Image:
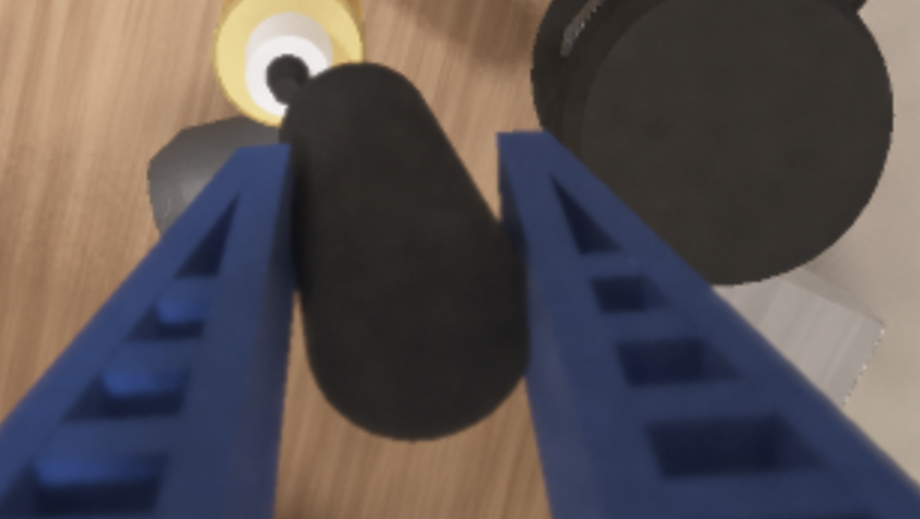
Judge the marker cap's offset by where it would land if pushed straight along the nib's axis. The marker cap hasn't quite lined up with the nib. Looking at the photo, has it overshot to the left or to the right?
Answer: It has overshot to the right.

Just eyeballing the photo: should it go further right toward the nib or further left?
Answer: It should go further left.

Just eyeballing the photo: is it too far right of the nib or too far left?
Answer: It's too far right.

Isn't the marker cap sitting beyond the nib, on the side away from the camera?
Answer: Yes

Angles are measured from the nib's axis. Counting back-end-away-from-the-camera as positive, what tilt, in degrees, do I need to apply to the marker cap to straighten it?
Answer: 4 degrees

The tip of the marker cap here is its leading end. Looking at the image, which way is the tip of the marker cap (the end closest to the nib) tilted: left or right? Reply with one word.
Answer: left
